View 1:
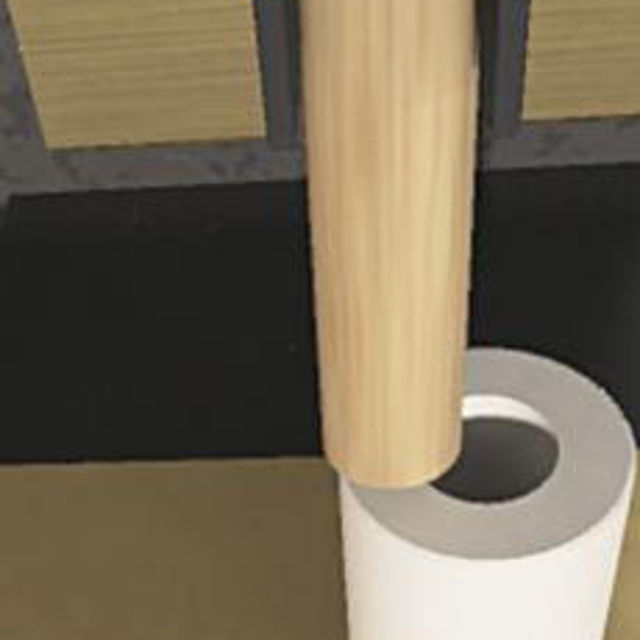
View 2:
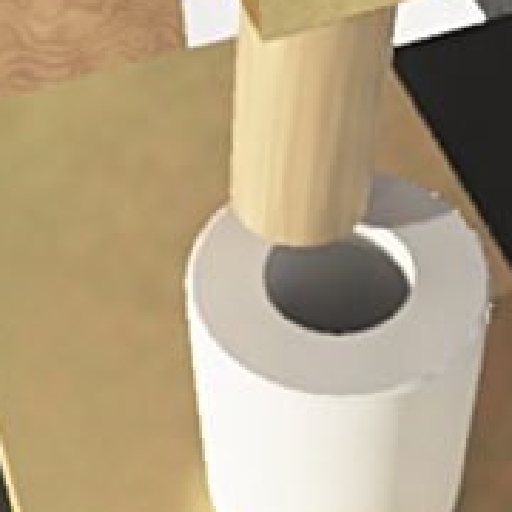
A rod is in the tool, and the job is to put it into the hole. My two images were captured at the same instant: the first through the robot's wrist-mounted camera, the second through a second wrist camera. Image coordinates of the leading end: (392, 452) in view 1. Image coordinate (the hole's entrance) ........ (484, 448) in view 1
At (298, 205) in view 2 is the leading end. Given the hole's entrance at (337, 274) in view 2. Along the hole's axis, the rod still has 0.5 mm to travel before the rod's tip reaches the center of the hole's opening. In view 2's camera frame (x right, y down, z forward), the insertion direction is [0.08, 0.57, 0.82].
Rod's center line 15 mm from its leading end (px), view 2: (312, 61)
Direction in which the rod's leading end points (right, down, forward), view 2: [0.00, 0.59, 0.81]

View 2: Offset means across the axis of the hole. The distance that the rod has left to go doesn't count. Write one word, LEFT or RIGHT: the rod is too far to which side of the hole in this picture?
LEFT
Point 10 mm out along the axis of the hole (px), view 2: (339, 186)
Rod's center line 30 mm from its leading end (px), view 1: (390, 105)

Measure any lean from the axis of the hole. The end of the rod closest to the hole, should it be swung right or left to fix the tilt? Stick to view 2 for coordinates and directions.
It should be swung right.
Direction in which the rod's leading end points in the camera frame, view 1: [0.10, 0.65, 0.75]

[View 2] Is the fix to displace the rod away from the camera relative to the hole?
No

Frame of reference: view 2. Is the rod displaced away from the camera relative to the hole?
Yes

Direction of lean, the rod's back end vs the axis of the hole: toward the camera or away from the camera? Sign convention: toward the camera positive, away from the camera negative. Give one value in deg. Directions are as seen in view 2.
-1.2
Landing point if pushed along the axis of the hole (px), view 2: (298, 209)
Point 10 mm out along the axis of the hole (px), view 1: (490, 357)
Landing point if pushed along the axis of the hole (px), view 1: (392, 456)
